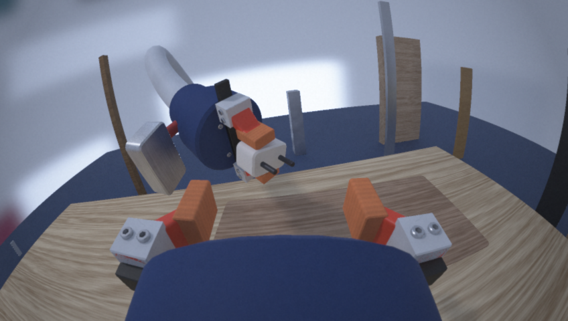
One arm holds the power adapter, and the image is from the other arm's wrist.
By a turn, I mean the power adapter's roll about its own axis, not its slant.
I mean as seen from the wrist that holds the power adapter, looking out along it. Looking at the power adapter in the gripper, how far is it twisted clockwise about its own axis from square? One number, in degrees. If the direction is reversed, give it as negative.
-17.3
